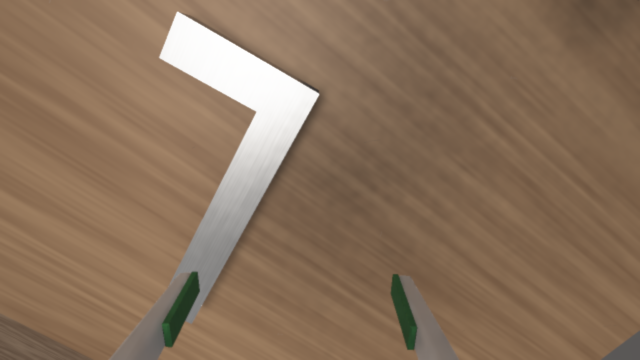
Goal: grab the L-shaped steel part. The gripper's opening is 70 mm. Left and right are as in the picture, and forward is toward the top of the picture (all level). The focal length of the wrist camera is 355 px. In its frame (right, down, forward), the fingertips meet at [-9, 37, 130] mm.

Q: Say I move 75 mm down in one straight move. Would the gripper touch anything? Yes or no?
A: Yes

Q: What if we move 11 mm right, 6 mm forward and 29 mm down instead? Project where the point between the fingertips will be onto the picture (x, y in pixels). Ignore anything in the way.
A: [325, 229]

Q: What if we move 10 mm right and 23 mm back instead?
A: [324, 332]

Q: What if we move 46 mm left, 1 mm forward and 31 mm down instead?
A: [196, 237]

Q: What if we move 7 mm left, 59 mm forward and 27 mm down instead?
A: [278, 108]

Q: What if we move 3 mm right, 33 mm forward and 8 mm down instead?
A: [304, 191]

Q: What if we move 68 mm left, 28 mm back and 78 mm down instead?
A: [190, 243]

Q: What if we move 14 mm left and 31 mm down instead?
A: [267, 239]
